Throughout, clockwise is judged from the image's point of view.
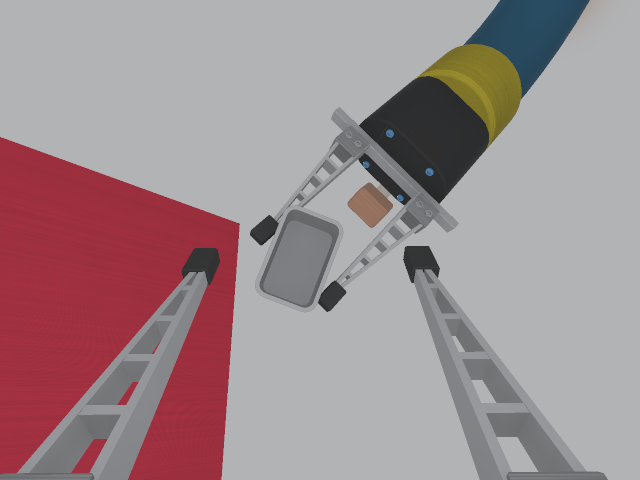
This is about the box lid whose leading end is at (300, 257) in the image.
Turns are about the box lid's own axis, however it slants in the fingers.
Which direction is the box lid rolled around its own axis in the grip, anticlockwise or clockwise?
anticlockwise
